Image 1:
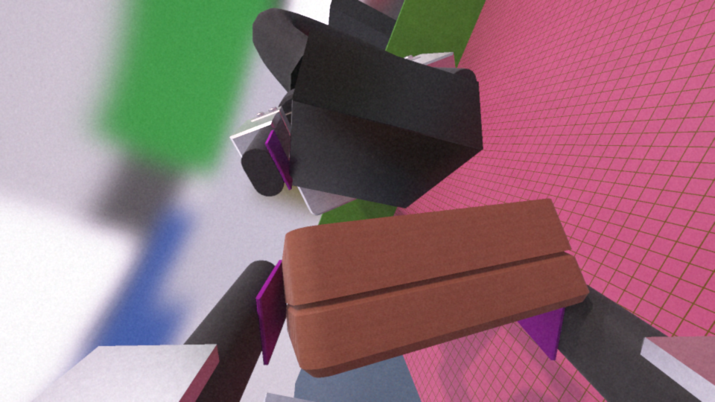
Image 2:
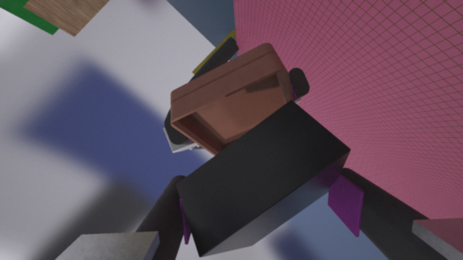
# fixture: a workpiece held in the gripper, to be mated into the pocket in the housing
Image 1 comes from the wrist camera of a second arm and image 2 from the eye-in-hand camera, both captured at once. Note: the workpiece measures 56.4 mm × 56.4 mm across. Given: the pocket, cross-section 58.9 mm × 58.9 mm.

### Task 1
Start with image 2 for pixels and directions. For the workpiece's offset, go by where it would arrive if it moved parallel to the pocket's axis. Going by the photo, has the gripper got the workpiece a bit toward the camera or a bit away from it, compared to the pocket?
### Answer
A bit toward the camera, 6.8 mm.
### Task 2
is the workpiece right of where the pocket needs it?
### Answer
no
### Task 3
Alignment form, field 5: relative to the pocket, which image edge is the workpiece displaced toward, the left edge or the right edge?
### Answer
Left edge
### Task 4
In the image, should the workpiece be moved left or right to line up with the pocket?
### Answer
Right
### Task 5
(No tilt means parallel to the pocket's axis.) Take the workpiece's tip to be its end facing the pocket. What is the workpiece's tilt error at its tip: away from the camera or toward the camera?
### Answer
The tip is off by 4° away from the camera.
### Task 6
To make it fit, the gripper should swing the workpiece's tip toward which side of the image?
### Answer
Right
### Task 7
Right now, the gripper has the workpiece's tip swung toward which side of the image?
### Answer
Left
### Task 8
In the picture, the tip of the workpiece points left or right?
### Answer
left
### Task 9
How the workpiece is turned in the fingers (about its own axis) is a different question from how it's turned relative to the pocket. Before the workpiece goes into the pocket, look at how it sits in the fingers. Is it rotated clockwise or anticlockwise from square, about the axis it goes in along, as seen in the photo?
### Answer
It's rotated anticlockwise from square.
